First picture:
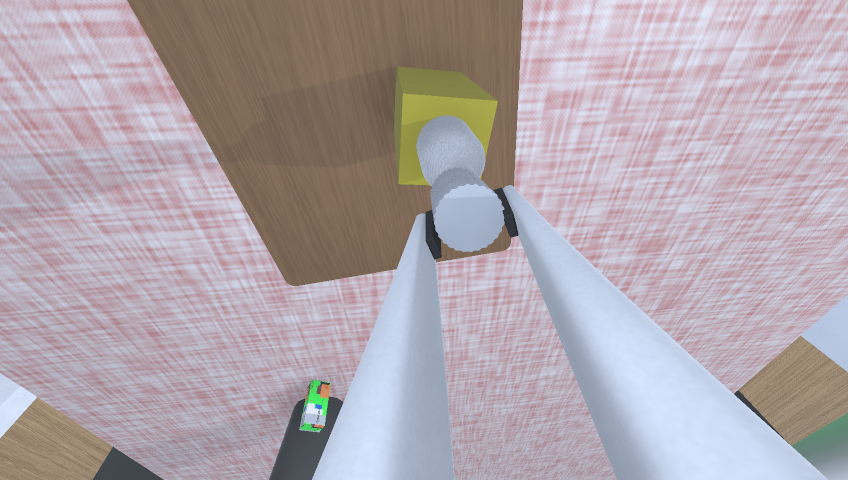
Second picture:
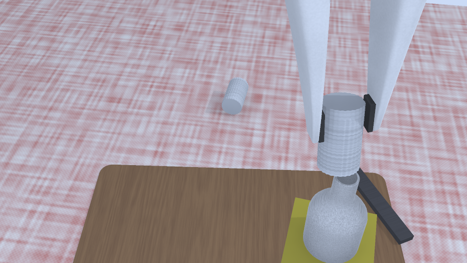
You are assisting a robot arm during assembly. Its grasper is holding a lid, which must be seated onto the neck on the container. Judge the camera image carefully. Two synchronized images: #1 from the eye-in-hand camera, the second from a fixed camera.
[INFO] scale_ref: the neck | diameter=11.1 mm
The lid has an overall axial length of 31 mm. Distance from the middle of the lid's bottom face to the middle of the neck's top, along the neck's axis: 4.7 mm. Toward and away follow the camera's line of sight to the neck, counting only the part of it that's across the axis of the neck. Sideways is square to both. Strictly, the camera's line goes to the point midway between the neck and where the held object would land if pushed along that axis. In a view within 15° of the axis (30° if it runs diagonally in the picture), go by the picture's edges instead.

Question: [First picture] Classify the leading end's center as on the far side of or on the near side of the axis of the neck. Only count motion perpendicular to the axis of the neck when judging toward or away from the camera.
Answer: near side
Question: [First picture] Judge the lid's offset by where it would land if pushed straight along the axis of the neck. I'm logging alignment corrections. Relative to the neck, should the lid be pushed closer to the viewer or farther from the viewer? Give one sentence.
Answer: It should be pushed farther from the viewer.
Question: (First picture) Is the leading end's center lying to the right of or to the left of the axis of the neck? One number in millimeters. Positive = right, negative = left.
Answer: -4
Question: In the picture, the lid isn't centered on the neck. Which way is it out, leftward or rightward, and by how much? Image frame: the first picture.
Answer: Leftward, 4 mm
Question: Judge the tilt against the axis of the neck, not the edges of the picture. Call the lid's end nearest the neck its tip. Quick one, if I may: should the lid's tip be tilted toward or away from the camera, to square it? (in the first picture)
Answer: Toward
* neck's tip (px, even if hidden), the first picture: (466, 190)
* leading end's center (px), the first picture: (456, 193)
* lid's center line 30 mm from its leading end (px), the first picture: (469, 218)
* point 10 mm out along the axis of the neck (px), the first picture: (472, 204)
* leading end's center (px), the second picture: (338, 165)
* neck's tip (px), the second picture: (347, 176)
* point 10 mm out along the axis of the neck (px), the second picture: (351, 161)
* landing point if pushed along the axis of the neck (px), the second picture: (336, 172)
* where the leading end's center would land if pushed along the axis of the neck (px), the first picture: (454, 187)
